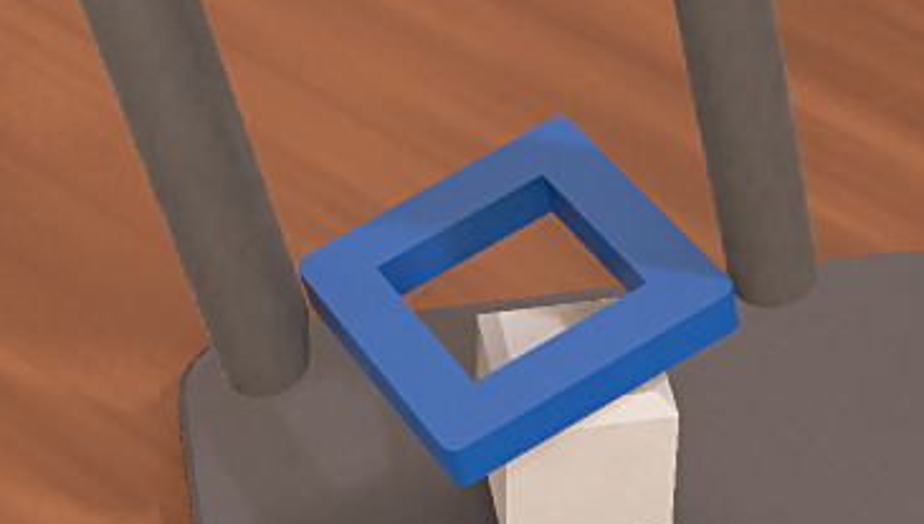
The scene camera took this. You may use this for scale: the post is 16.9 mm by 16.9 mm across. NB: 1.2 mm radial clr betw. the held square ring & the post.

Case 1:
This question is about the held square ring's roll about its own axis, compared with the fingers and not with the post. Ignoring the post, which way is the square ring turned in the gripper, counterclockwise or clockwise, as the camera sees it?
It's turned counterclockwise in the gripper.
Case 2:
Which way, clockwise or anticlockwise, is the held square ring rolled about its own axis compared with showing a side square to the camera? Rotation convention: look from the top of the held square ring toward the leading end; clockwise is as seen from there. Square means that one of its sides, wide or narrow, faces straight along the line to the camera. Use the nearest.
anticlockwise
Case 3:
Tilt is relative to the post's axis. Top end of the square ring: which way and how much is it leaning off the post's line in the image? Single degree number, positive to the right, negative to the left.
-11.0°
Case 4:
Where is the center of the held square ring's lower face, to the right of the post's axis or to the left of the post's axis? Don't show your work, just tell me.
left
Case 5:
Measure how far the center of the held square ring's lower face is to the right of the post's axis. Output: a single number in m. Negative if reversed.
-0.0057
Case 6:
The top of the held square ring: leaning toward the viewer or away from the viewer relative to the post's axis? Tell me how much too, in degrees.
2.1° toward
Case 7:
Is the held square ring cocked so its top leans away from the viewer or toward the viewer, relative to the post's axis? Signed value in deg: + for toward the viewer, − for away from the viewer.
2.1
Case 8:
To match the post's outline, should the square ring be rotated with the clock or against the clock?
with
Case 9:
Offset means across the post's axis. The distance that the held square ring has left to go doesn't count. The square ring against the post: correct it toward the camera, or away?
toward the camera
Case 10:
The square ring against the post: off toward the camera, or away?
away
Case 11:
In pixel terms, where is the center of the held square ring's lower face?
(519, 312)
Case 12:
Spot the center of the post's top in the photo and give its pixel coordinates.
(576, 351)
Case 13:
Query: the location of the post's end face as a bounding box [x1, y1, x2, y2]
[498, 296, 657, 408]
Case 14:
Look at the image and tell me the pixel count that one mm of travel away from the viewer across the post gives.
7.3
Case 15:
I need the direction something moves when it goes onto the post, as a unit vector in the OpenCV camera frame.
[0.03, 0.73, 0.68]
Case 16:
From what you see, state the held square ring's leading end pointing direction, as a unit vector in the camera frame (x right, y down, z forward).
[0.22, 0.69, 0.68]
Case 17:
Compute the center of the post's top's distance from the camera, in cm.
28.5 cm
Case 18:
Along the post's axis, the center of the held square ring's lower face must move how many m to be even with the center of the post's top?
0.0040 m
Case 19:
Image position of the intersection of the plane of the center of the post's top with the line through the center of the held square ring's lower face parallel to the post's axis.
(519, 341)
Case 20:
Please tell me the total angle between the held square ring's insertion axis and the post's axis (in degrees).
11.2
